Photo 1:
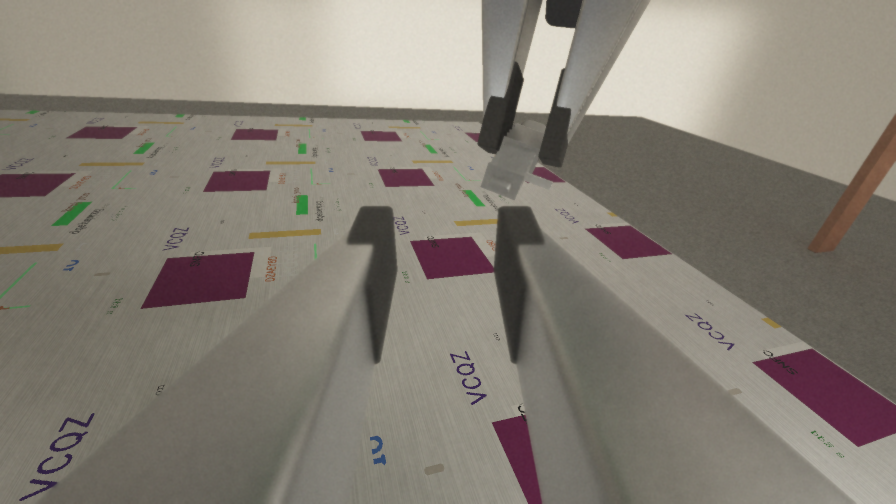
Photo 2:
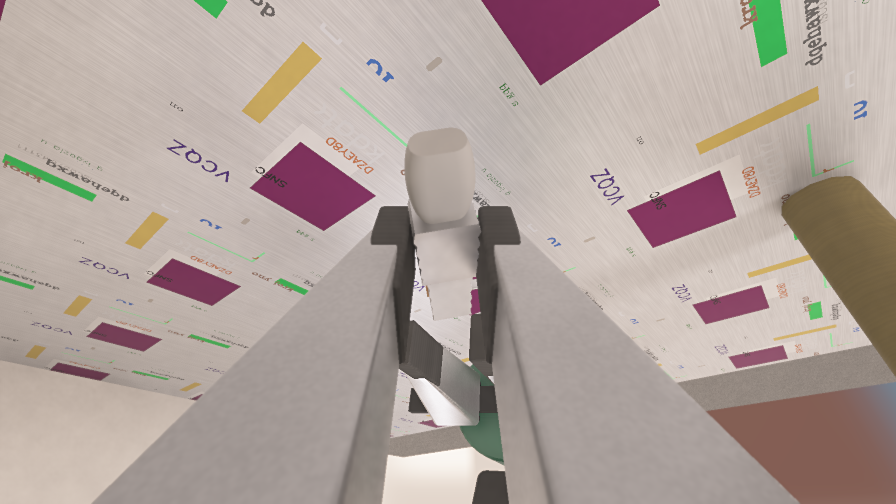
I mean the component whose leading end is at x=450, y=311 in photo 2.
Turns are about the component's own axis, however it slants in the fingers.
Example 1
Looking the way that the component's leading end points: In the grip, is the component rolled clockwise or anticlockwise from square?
anticlockwise
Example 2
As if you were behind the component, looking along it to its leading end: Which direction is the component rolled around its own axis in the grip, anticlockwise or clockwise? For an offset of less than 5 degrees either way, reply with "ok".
anticlockwise
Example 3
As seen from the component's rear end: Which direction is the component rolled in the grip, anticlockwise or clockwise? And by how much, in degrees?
anticlockwise, 10 degrees
